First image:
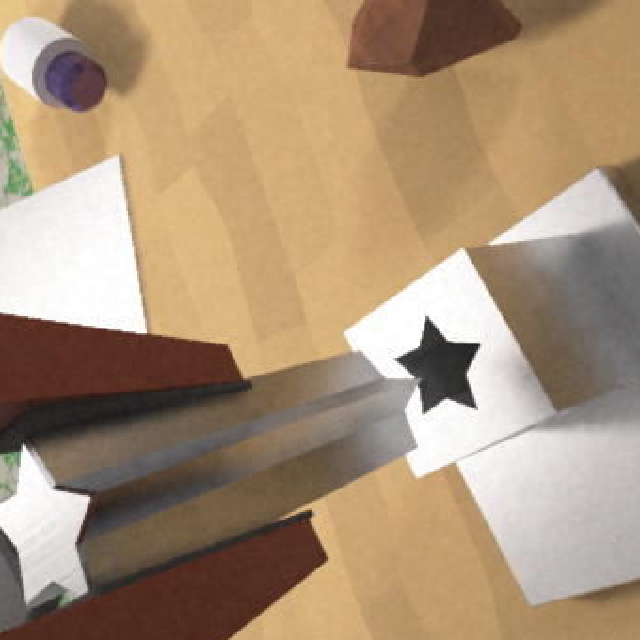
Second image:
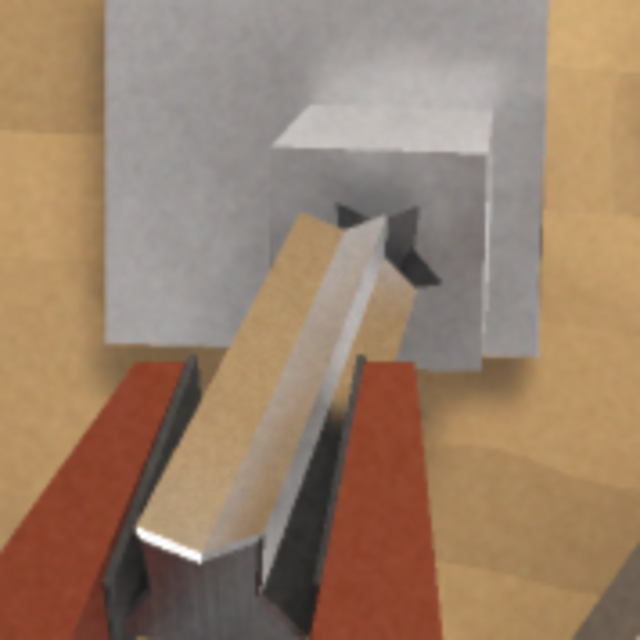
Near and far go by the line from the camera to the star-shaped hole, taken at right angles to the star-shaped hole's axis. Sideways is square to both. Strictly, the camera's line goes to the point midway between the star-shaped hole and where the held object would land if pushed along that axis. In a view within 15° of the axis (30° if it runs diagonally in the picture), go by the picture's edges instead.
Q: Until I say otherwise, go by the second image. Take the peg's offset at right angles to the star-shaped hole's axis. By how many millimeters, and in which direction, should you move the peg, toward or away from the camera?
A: 1.6 mm away from the camera
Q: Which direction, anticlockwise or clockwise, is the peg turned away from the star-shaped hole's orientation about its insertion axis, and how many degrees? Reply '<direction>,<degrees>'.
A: anticlockwise,1.9
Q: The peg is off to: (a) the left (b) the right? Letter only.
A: a
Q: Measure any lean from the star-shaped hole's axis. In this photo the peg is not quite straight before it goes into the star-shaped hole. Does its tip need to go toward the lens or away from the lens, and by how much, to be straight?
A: Away from the lens, 11.4°
